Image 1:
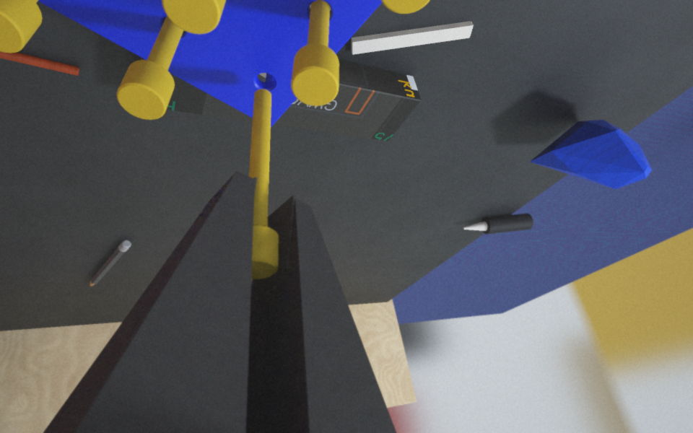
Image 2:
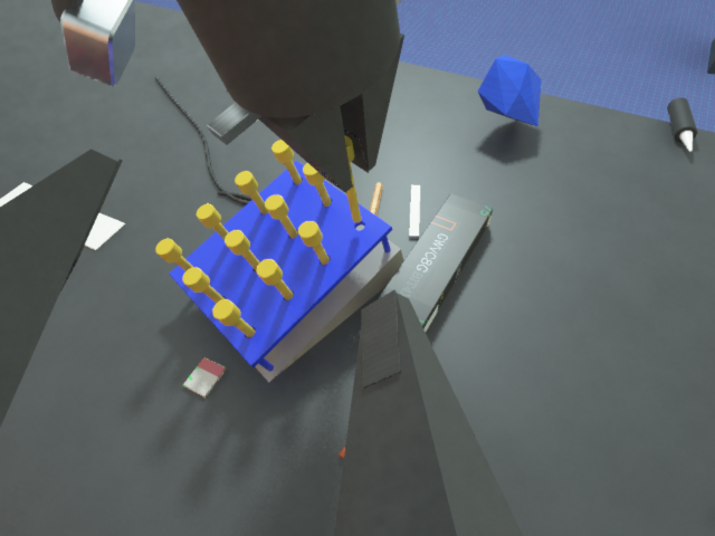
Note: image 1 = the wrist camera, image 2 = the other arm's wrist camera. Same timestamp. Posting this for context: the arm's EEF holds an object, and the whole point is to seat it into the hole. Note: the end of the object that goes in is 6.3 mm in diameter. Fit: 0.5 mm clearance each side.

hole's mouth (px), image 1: [265, 82]
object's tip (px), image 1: [262, 95]
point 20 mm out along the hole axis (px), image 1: [258, 118]
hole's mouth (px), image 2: [359, 225]
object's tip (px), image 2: [357, 219]
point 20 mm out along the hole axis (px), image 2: [353, 209]
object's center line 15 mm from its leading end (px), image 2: [354, 205]
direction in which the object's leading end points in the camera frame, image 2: [0.13, 0.53, 0.84]
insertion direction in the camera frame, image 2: [0.21, 0.47, 0.86]
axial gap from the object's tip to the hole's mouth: 7.9 mm
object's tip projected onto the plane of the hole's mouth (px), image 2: [359, 225]
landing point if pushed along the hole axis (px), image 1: [265, 81]
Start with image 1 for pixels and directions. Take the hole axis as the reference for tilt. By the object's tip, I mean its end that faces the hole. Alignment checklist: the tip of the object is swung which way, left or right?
left
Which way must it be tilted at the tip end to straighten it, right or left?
right
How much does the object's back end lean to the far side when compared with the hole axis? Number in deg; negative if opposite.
3
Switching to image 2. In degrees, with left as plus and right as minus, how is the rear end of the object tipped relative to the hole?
-5°
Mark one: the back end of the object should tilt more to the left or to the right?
left
